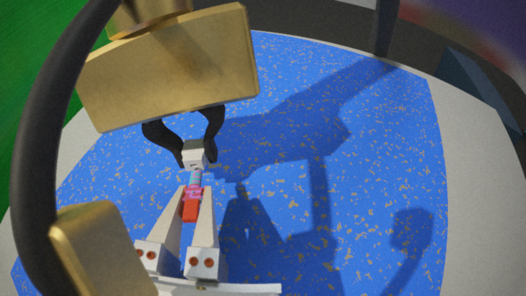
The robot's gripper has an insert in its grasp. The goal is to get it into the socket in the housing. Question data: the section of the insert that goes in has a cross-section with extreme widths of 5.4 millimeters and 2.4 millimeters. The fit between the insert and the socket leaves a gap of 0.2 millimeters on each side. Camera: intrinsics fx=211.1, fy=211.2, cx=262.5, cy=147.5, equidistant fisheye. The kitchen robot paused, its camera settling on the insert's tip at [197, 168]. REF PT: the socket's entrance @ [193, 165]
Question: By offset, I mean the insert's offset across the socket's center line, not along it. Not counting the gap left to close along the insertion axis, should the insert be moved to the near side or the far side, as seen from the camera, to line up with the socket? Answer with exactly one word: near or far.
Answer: near

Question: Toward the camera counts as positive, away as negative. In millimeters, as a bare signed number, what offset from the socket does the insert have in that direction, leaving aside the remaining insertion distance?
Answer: -1.8

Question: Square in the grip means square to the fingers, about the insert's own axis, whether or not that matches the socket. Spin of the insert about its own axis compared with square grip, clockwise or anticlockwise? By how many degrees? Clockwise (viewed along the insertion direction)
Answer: Hard to tell from this view: probably between 37° clockwise and 13° anticlockwise. A closer look or another angle would help.
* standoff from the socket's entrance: 0.2 mm
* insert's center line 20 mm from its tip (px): [194, 187]
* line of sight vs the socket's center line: 47°

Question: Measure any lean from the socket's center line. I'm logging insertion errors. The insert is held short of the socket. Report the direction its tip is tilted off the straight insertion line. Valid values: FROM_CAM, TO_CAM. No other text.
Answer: FROM_CAM

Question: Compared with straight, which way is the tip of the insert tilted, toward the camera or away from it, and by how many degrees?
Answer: Away from the camera, 4°
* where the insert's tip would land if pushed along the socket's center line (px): [197, 167]

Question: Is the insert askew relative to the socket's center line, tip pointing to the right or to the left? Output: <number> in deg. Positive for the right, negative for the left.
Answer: 1

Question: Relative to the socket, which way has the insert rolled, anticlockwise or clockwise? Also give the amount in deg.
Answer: Hard to tell from this view: probably between 26° clockwise and 23° anticlockwise. A closer look or another angle would help.
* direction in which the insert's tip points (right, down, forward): [-0.12, -0.61, 0.78]
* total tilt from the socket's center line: 4°
